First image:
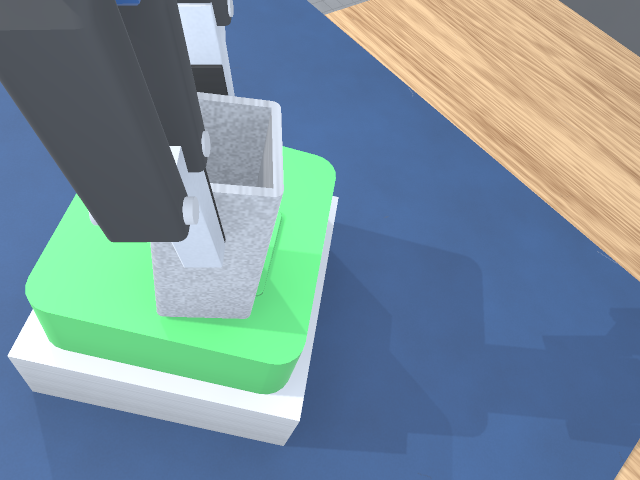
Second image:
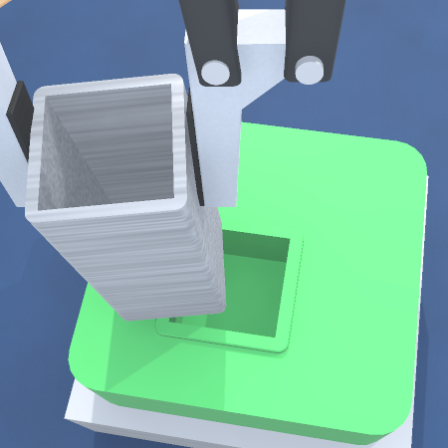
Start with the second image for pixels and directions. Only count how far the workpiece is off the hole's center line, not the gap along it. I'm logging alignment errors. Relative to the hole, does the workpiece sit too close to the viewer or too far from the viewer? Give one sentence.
It sits too far from the viewer.

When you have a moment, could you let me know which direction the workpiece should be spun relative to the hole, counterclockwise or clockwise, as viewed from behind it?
Clockwise

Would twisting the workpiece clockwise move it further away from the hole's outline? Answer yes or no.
No

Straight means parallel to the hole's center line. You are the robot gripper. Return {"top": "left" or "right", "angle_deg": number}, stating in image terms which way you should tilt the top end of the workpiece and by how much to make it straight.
{"top": "right", "angle_deg": 2}

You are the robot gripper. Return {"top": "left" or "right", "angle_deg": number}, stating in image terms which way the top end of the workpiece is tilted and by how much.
{"top": "left", "angle_deg": 2}

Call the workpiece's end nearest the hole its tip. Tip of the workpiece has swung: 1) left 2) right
2

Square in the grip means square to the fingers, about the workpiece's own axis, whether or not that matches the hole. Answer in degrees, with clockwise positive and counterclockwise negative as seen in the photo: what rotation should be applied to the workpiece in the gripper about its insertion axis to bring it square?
+4°

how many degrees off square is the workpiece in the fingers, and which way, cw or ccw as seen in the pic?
4° ccw

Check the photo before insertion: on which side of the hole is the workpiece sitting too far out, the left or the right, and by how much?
The left, 15.1 mm

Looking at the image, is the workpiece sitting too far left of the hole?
Yes
